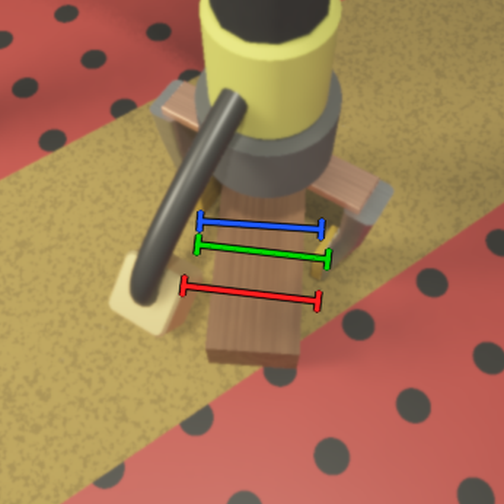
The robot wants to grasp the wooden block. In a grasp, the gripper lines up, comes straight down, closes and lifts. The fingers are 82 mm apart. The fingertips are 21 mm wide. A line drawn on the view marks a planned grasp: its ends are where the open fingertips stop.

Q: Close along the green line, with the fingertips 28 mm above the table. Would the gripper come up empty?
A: No.
